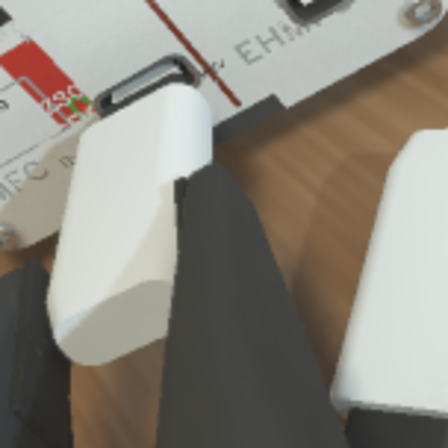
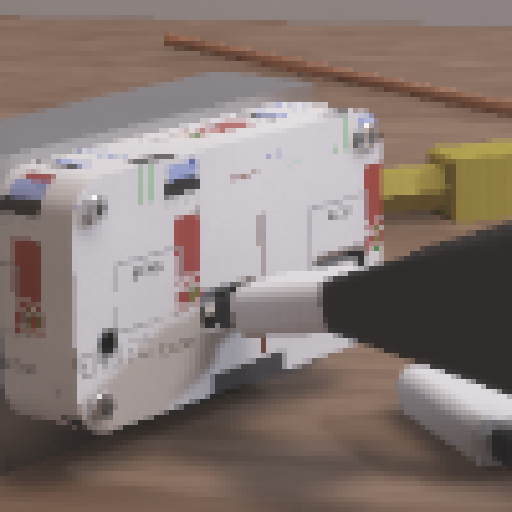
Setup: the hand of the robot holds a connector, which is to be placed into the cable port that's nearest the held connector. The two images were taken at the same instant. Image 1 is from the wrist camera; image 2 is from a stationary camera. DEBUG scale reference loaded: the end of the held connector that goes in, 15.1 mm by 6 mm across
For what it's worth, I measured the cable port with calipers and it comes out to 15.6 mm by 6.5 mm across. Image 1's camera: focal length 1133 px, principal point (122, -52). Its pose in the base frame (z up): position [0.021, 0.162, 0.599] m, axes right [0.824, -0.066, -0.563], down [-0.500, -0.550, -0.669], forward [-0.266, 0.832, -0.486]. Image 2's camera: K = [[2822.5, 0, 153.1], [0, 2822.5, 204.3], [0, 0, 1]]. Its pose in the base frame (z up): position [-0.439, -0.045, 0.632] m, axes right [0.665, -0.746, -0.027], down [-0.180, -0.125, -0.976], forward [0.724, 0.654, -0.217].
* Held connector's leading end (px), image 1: (147, 104)
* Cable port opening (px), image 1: (147, 91)
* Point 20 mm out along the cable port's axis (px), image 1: (158, 181)
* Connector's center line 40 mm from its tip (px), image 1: (128, 275)
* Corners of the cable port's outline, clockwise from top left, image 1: (95, 102), (176, 55), (198, 81), (118, 126)
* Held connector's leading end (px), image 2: (241, 306)
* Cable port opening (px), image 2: (229, 305)
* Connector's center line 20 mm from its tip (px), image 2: (317, 301)
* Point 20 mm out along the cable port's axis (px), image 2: (309, 320)
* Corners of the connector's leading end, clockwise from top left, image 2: (212, 299), (264, 283), (269, 313), (217, 329)
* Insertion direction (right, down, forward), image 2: [-0.75, -0.12, 0.65]
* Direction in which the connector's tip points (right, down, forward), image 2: [-0.70, 0.08, 0.71]
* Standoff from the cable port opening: 3.1 mm
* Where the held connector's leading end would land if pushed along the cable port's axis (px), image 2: (228, 303)
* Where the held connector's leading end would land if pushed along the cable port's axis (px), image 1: (146, 90)

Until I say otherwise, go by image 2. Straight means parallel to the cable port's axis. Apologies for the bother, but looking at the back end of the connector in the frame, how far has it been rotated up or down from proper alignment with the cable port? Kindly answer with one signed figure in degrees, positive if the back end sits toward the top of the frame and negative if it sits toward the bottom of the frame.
+11°

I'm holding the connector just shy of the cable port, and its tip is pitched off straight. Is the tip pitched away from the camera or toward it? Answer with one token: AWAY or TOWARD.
AWAY

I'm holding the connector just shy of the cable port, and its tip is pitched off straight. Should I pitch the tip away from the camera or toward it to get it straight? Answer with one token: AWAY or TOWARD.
TOWARD

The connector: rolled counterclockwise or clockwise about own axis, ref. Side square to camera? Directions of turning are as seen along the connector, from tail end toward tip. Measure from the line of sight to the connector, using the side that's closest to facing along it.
Counterclockwise
